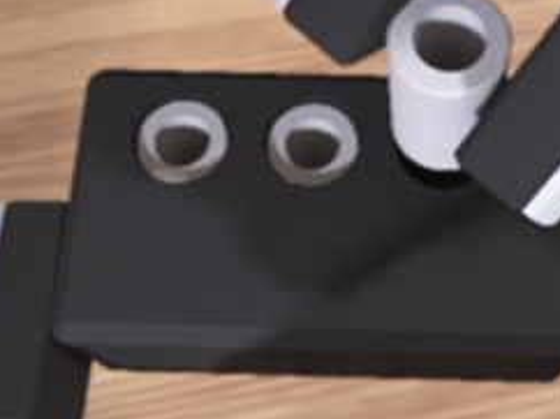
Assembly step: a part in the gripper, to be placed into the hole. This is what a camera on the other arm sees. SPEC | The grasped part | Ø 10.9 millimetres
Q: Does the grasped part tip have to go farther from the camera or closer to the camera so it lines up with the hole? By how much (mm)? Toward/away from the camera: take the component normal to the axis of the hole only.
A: Farther, 3 mm

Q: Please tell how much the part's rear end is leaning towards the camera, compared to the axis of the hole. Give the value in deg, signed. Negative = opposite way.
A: 0.0

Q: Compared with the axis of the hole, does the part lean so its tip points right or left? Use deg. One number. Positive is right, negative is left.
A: 0.0

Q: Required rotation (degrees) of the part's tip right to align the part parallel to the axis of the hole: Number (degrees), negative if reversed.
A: 0.0

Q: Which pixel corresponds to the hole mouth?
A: [443, 144]

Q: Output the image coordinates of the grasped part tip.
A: [445, 120]

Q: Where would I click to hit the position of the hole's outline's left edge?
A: [395, 141]

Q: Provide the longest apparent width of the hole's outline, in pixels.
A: 97 px

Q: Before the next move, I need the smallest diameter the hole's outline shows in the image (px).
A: 89 px

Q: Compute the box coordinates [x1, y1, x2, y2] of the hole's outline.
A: [395, 100, 491, 189]

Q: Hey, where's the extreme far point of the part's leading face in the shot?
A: [447, 72]

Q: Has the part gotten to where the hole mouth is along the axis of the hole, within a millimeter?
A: No

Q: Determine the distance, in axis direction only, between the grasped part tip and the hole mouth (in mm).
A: 13 mm

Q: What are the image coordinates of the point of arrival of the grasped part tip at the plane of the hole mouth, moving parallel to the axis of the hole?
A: [442, 165]
